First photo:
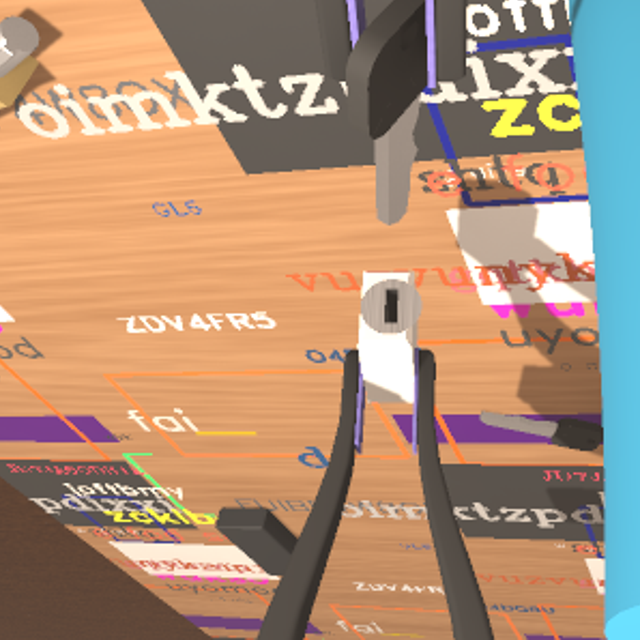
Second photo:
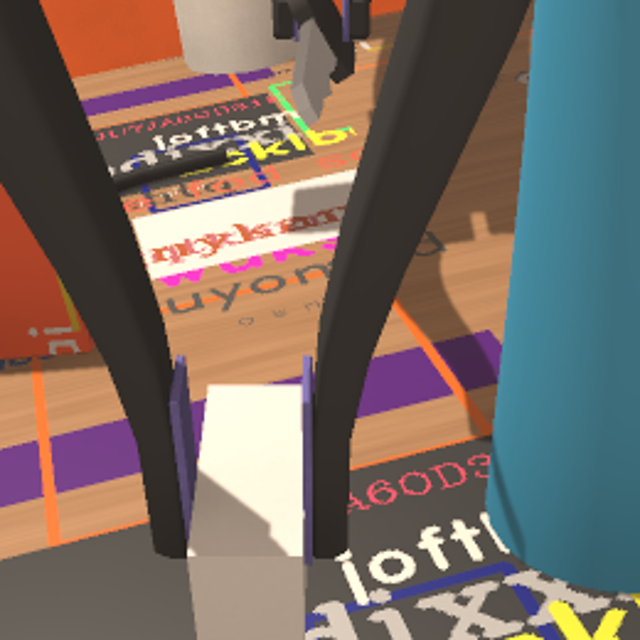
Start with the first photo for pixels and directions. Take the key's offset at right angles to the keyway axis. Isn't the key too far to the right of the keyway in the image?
Yes
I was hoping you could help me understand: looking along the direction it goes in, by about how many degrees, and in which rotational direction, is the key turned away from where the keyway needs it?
32° clockwise
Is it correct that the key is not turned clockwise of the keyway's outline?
No
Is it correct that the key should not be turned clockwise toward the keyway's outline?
Yes
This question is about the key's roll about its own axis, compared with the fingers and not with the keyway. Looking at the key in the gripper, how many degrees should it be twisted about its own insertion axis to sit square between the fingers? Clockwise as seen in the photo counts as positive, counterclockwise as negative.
-32°
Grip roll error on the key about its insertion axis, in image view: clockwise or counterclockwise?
clockwise
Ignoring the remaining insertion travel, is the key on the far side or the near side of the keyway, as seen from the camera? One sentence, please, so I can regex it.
It is on the near side.
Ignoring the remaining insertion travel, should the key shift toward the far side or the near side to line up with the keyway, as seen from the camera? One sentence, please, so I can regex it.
It should shift toward the far side.
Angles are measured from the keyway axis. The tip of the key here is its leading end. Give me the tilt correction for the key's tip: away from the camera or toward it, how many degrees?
Toward the camera, 3°
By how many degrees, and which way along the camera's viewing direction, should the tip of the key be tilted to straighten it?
3° toward the camera
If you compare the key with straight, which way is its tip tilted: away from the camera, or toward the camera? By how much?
Away from the camera, 3 degrees
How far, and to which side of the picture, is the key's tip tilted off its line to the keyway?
3° to the left
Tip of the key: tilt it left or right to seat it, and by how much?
Right by 3°
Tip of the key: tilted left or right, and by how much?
Left by 3°
